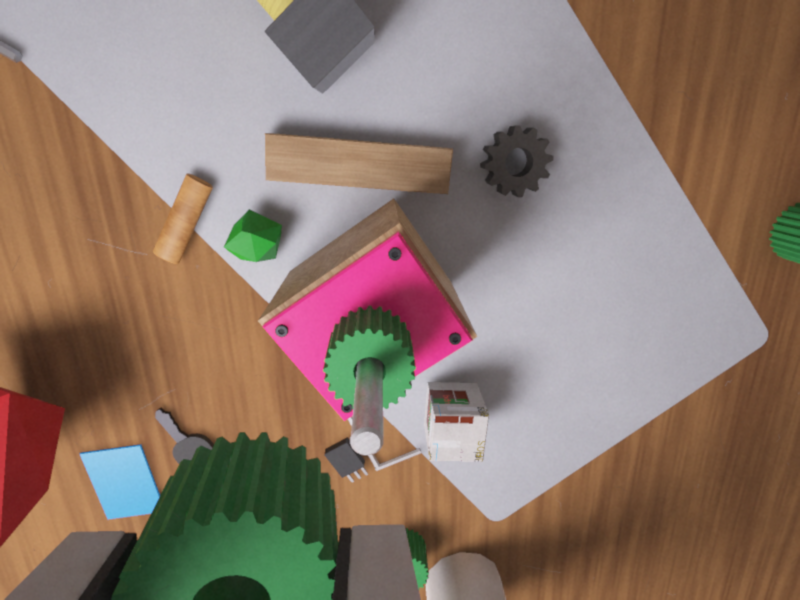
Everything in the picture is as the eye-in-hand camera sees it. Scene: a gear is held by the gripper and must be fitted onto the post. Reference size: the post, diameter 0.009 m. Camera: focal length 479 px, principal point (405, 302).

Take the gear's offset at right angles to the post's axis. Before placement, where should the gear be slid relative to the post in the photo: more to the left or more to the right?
It should be slid more to the right.
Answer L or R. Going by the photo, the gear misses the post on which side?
L
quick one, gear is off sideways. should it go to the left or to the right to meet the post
to the right
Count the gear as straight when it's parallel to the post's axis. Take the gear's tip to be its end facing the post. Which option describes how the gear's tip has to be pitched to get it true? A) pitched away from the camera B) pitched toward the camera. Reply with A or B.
B
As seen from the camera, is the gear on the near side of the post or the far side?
near
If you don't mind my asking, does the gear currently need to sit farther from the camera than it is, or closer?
farther
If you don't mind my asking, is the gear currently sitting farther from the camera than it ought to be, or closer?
closer
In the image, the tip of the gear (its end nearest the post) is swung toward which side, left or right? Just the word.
left
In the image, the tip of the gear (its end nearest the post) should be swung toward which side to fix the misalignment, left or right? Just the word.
right
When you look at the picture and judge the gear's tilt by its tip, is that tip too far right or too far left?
The tip is too far left.
